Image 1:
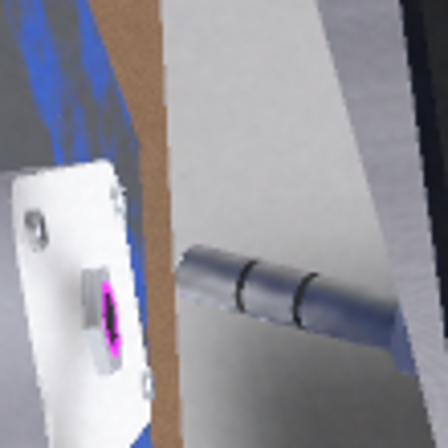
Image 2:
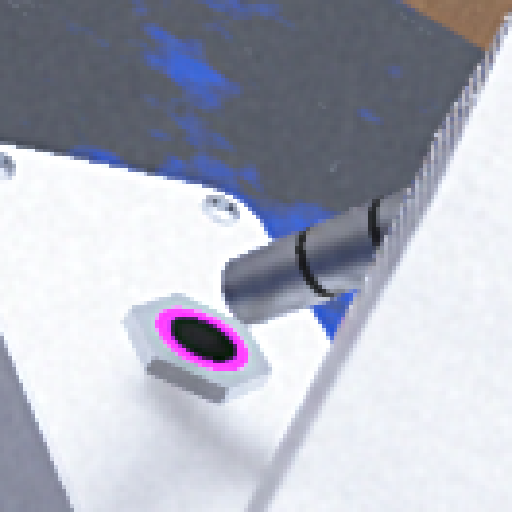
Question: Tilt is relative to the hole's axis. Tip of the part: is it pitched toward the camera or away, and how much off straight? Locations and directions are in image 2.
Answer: Away, 17°
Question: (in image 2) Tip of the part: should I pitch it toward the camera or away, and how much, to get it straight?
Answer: Toward, 17°
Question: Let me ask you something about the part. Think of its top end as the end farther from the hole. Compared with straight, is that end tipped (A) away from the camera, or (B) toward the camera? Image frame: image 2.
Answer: B
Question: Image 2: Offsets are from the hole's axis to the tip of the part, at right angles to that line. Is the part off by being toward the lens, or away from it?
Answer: Toward the lens, 10 mm.
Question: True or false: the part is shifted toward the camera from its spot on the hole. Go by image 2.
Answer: True
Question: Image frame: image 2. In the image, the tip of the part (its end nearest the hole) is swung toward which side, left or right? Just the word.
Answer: left
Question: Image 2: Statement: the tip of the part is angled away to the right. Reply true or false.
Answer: false
